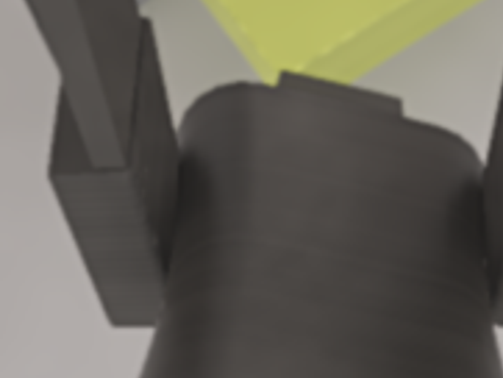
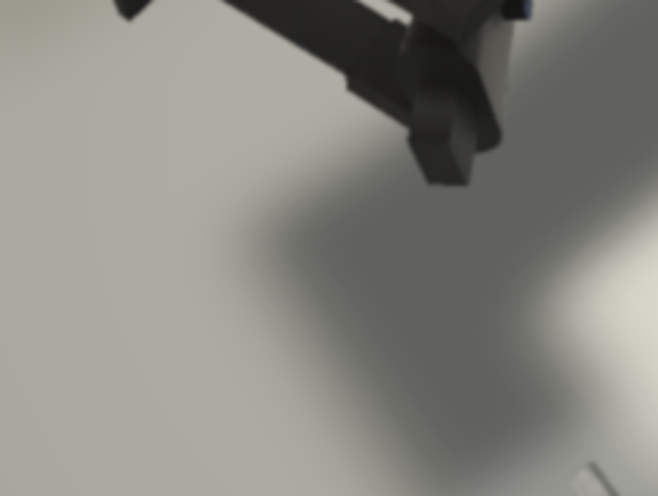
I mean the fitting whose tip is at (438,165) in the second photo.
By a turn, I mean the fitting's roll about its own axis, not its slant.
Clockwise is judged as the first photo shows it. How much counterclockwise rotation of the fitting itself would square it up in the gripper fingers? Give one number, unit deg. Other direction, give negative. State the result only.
15
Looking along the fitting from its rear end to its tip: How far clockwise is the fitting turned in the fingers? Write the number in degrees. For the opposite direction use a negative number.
15
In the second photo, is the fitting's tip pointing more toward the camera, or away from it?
toward
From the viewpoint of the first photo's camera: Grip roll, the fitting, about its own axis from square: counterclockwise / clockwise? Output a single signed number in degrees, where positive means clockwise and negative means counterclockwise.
15
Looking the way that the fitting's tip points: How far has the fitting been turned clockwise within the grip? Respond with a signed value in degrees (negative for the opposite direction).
15
